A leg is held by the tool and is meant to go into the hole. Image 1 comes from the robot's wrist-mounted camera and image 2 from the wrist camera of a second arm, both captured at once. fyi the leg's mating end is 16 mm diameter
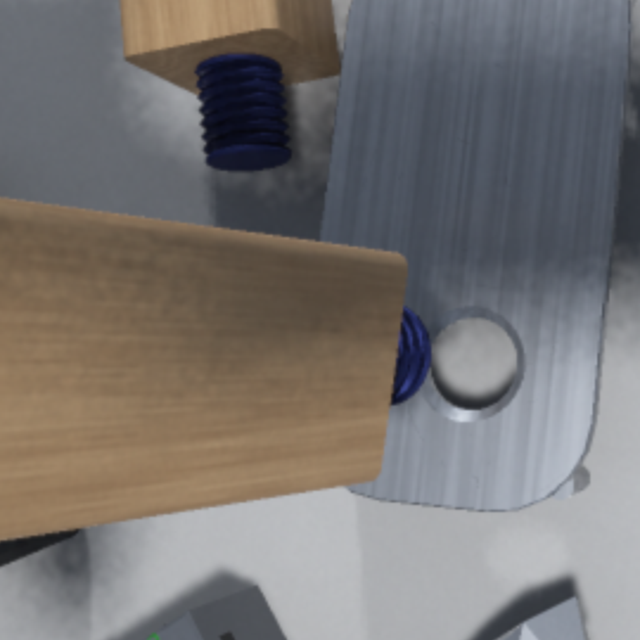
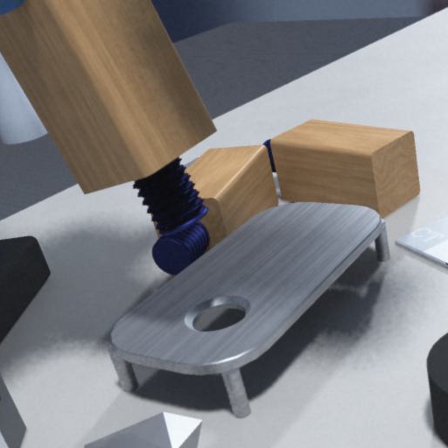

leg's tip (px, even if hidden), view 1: (389, 354)
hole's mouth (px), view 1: (469, 363)
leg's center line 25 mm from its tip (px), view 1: (270, 353)
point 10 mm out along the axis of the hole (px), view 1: (451, 362)
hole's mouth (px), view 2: (217, 313)
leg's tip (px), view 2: (184, 222)
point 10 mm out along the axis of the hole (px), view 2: (209, 284)
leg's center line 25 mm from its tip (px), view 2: (139, 141)
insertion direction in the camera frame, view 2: [0.15, 0.84, 0.51]
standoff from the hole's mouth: 30 mm
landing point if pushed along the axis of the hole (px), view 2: (210, 310)
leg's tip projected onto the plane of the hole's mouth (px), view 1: (452, 359)
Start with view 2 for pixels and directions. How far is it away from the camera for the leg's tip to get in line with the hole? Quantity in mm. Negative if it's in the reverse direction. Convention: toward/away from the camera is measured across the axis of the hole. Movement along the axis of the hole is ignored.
-3
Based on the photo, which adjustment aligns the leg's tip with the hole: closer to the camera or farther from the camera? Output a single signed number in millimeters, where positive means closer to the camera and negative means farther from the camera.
+3
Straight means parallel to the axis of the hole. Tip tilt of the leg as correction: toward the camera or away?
As correction, the tip should be tilted 9° away from the camera.
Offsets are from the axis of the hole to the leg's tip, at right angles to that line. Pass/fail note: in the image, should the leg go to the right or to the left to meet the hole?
To the right
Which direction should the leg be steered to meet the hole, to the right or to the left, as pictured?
It should be steered to the right.
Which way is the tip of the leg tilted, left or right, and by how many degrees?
Right, 12 degrees
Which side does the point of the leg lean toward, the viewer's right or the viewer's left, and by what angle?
The viewer's right, 12°
